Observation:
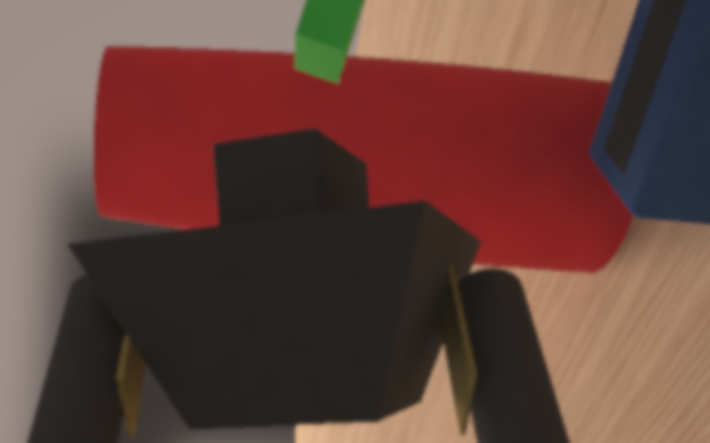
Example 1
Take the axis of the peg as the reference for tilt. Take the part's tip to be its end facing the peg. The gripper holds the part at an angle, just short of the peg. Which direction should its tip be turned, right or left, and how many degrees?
Right, 22 degrees

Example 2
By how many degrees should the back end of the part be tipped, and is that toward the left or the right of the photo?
22°, toward the left.

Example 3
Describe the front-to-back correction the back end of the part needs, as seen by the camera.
Leaning away from the camera

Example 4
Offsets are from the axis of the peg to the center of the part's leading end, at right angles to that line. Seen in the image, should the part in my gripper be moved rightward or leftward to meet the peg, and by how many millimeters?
Leftward, 1 mm

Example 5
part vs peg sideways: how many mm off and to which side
1 mm, right

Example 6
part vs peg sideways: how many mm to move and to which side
1 mm, left
